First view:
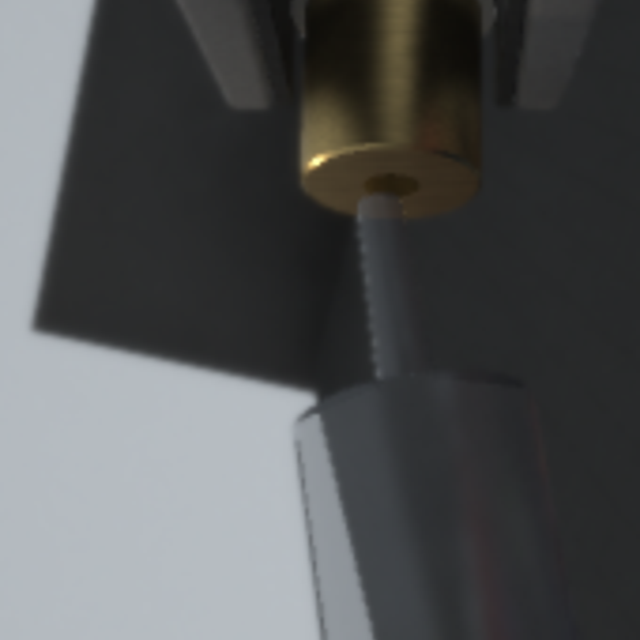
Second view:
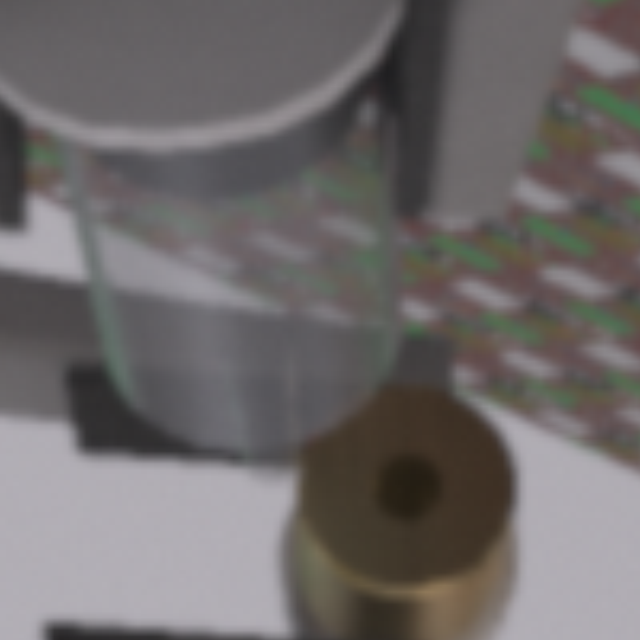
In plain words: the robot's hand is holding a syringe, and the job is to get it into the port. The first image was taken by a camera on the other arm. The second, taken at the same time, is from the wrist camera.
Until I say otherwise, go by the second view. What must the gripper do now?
Swing the syringe's back end 4° right and 9° to the near side, pivoting on its tip. Move the syringe 10.7 mm right. Then push it straight in.
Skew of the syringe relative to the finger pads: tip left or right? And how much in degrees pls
Right, 3°
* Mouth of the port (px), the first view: (391, 185)
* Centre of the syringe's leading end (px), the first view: (379, 204)
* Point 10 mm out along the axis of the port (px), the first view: (390, 282)
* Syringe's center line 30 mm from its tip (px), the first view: (429, 521)
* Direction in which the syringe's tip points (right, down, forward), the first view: [-0.15, -0.95, 0.28]
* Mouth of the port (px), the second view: (407, 486)
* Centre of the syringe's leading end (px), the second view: (271, 460)
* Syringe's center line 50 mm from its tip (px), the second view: (214, 49)
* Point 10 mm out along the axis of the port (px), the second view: (412, 443)
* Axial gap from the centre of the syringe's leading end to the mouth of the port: 6.4 mm
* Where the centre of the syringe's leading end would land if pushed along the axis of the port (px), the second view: (272, 488)
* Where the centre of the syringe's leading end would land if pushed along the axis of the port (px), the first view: (380, 138)
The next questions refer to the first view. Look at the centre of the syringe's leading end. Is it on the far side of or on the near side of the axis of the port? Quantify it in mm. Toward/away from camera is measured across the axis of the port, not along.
Near side, 10.6 mm
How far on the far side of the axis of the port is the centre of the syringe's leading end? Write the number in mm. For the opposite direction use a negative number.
-10.6
